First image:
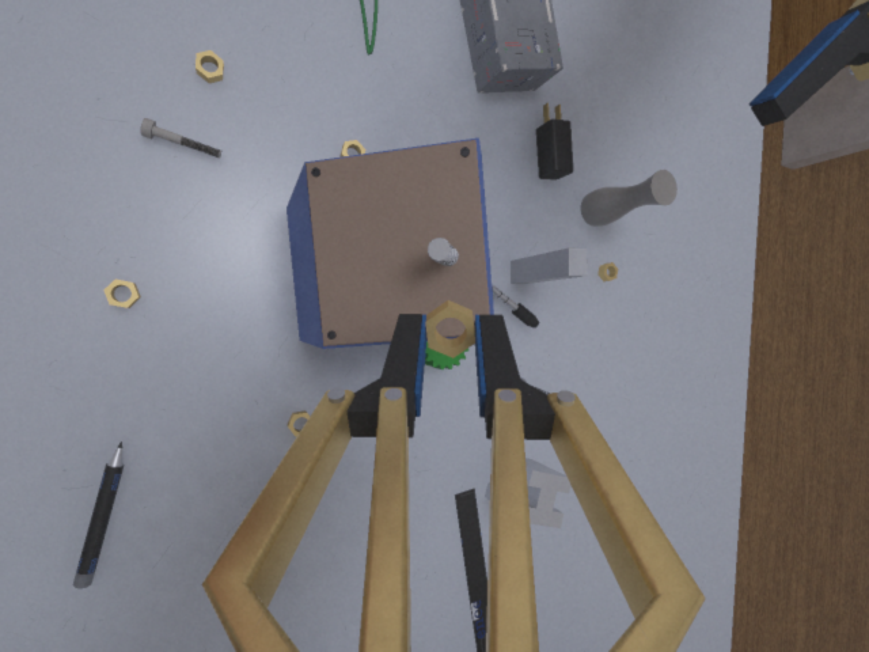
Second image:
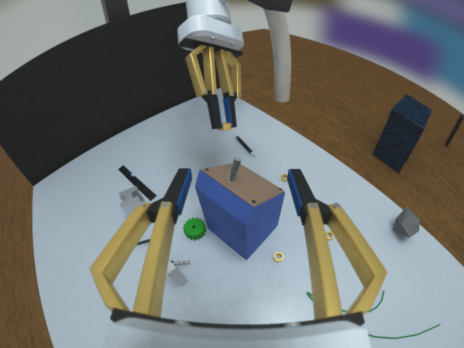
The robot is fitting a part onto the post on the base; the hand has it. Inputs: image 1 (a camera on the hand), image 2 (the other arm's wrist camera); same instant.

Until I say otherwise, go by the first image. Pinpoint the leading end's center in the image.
[450, 324]
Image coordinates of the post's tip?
[439, 249]
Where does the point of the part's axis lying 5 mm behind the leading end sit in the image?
[450, 329]
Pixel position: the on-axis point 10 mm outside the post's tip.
[435, 246]
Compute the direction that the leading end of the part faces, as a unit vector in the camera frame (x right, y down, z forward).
[0.04, -0.33, 0.94]
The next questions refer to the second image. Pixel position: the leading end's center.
[224, 129]
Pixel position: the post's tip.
[237, 158]
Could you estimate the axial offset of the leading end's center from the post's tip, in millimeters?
27.6 mm
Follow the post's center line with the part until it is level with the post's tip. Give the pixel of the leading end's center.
[218, 149]
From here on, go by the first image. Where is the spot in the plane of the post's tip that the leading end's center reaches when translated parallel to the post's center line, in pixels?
[458, 320]
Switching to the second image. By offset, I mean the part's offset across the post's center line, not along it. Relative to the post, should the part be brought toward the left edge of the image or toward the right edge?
It should be brought toward the right edge.
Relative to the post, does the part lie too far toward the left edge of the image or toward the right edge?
It lies too far toward the left edge.
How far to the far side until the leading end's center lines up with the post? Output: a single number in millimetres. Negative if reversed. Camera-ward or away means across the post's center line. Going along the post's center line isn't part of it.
-12.6
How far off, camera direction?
12.6 mm too far from the camera.
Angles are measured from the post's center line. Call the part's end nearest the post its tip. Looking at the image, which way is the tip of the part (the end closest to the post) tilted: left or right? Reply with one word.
right
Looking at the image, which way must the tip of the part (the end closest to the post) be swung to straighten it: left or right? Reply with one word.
left
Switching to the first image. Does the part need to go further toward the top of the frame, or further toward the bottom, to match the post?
Further toward the top
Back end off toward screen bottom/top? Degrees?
Toward screen bottom, 16°
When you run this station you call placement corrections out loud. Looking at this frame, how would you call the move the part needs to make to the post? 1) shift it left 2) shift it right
1
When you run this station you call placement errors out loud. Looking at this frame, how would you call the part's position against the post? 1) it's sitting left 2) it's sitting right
2
